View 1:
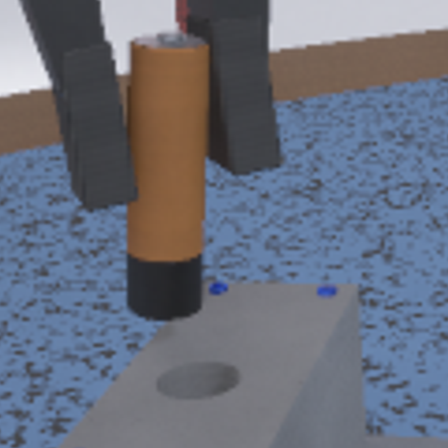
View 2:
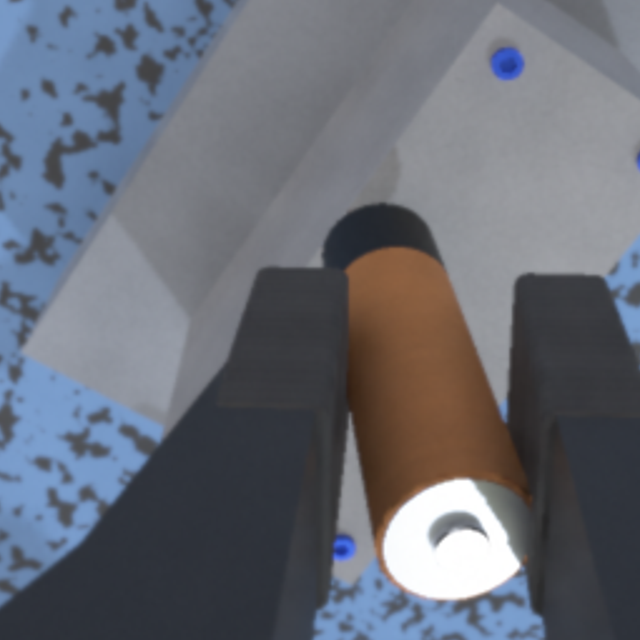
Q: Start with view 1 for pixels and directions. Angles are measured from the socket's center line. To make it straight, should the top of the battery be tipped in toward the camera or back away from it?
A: It should be tipped 3 degrees back away from the camera.
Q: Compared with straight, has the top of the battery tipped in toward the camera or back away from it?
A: It has tipped 3 degrees in toward the camera.
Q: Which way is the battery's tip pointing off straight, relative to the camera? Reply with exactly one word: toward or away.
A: away
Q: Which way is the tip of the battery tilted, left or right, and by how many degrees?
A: Left, 6 degrees
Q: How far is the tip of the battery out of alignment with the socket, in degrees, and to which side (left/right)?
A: 6 degrees, left
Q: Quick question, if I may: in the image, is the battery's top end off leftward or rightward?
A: It is off 6° rightward.
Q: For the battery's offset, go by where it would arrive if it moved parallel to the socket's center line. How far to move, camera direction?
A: 18.0 mm toward the camera.
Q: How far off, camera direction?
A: 18.0 mm too far from the camera.
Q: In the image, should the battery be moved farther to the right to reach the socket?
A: Yes
